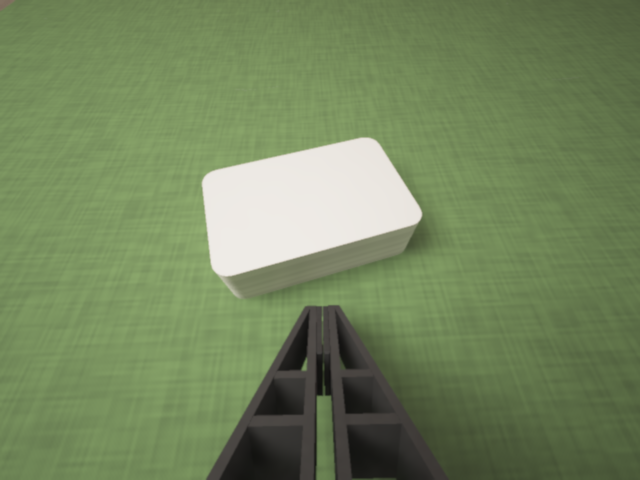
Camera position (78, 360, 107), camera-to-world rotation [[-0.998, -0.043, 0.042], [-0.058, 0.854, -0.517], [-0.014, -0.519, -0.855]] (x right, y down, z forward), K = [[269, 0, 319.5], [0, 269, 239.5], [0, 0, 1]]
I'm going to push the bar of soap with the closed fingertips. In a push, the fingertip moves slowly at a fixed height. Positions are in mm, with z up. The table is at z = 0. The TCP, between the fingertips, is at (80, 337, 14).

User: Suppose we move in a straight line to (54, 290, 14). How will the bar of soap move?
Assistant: It slides, and turns counterclockwise by about 20° (seen from above).

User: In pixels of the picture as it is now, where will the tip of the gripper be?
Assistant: (389, 216)

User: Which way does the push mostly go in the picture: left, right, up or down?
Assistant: up

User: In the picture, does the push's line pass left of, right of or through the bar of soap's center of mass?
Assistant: Right of it
